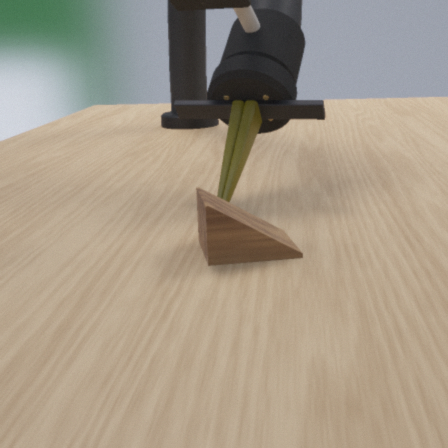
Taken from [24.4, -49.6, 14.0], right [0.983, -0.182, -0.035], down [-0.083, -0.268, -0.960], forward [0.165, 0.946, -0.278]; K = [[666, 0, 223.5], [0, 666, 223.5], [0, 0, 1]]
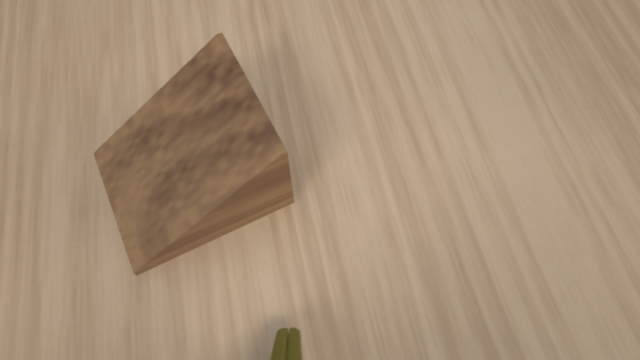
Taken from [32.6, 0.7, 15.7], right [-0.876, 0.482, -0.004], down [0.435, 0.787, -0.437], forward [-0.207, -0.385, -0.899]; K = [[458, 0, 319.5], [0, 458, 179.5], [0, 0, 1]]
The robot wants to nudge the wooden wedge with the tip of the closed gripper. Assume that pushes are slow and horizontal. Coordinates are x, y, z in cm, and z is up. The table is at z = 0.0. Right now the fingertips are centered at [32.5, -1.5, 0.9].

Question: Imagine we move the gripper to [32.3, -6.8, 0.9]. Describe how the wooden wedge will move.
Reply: It slides along with almost no turn.

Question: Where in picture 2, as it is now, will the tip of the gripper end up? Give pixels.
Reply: [226, 192]
